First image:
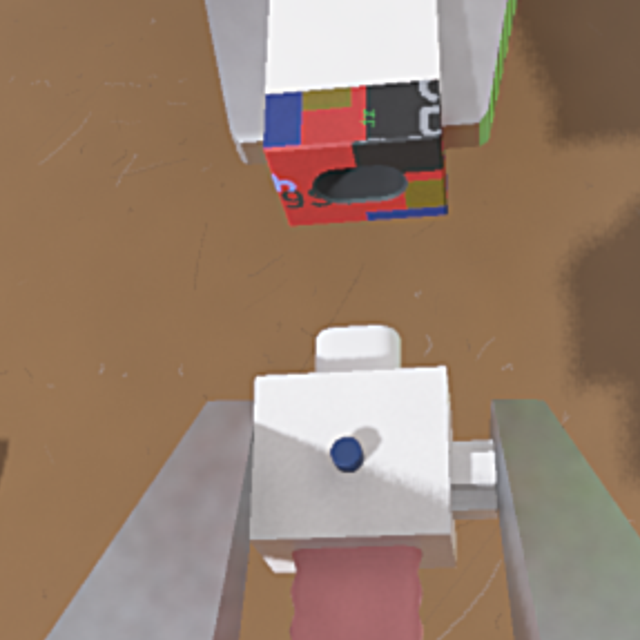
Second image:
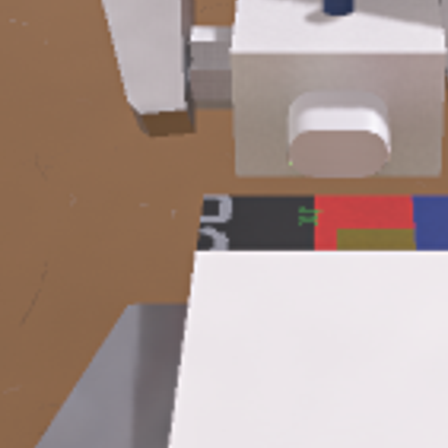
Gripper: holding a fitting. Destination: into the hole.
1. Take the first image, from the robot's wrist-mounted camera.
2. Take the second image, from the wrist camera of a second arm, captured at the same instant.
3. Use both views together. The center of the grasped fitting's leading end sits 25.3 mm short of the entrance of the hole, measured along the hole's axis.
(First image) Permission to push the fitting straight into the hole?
Yes. It's lined up and straight, so slide it straight in.
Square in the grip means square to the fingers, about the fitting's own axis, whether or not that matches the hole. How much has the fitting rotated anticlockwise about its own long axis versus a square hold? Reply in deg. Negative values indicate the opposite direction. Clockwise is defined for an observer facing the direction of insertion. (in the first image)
6.6
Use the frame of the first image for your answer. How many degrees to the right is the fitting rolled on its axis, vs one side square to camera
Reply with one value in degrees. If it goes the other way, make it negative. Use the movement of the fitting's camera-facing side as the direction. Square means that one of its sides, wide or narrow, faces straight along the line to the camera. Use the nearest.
-7.6
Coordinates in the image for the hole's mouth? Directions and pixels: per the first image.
(359, 185)
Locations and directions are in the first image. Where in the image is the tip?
(358, 336)
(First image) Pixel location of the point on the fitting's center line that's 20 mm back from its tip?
(357, 472)
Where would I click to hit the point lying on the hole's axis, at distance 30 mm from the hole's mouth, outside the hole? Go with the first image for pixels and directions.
(359, 367)
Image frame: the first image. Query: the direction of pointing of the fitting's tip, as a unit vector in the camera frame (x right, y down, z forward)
[0.01, -0.92, 0.39]
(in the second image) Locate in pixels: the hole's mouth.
(336, 279)
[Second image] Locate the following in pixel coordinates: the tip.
(338, 153)
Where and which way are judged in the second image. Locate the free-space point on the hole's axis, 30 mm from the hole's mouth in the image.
(336, 133)
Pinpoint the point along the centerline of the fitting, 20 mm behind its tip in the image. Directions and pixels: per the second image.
(338, 74)
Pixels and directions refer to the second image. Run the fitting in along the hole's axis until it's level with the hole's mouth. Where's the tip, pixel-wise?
(338, 279)
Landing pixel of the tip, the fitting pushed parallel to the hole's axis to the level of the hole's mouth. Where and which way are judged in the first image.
(358, 185)
